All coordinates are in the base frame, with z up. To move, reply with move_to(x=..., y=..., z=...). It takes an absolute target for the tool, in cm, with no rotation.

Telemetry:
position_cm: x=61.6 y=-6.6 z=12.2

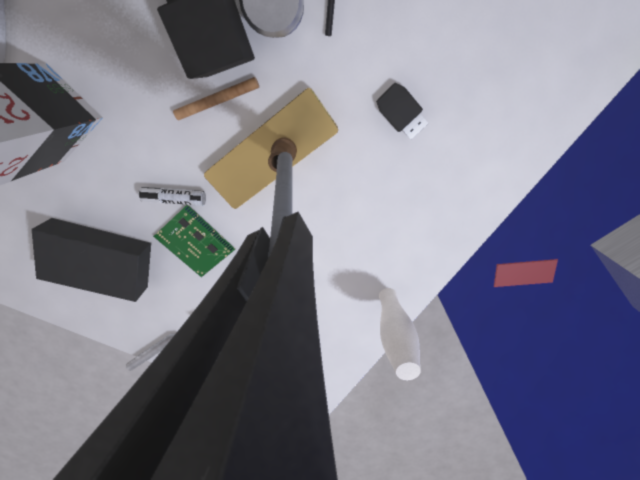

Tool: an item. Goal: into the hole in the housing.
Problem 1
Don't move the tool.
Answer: move_to(x=61.6, y=-6.6, z=12.2)
